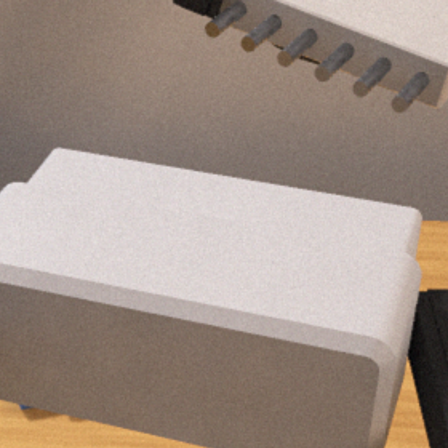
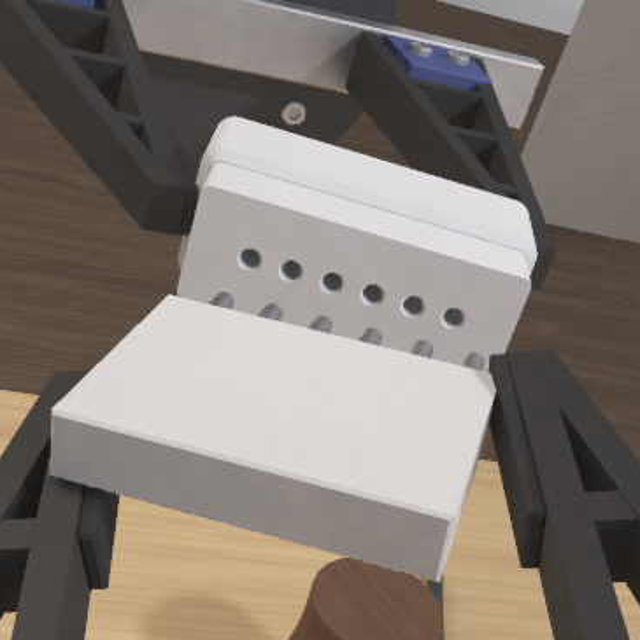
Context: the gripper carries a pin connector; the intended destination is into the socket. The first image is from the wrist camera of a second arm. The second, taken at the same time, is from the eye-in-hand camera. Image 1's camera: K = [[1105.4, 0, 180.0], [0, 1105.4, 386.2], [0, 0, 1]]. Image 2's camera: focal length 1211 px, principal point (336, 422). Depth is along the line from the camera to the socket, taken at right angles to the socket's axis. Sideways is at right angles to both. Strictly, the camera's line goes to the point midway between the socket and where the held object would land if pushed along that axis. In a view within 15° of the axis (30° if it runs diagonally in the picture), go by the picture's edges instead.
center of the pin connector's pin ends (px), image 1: (303, 66)
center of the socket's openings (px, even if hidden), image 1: (228, 236)
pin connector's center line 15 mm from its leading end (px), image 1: (352, 21)
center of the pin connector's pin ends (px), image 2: (347, 331)
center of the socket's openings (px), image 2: (352, 289)
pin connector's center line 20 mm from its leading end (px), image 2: (288, 424)
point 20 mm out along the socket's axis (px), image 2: (343, 366)
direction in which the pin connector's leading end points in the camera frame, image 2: [0.25, -0.45, 0.85]
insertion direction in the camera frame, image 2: [0.06, -0.50, 0.86]
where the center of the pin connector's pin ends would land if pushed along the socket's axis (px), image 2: (358, 231)
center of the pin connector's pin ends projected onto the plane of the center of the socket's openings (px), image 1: (242, 180)
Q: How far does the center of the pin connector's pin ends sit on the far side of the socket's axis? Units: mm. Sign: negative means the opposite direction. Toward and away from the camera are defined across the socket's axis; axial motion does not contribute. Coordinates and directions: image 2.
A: -7
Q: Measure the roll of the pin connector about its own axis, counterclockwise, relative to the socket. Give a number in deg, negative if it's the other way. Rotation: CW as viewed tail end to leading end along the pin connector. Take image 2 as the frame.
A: 8
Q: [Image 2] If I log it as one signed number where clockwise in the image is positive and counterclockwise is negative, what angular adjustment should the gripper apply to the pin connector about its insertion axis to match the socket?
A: 8°
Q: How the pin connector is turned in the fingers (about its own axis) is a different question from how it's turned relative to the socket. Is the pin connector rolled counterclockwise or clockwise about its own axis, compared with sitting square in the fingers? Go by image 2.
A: clockwise
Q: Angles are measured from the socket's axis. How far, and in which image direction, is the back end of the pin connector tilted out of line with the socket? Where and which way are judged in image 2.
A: 12° to the left
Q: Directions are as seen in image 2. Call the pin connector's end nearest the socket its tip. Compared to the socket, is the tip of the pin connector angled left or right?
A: Right.
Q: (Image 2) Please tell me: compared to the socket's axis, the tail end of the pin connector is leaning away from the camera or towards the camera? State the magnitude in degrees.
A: 1° towards
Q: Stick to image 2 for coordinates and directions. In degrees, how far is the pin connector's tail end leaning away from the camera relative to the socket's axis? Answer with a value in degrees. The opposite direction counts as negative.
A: -1
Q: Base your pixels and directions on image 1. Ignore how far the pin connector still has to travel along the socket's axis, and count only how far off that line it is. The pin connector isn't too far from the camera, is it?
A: No, it isn't.
